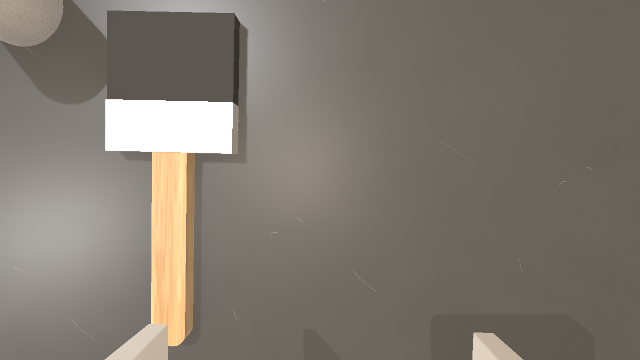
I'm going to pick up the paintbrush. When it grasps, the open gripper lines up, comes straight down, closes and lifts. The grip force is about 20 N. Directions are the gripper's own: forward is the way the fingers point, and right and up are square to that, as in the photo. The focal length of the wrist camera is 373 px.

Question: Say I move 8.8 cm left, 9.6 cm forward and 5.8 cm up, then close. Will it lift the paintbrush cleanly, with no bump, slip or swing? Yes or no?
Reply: Yes

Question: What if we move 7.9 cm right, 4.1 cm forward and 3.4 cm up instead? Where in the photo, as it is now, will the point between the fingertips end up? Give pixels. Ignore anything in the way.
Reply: [527, 219]

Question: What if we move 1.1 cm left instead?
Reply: [282, 352]
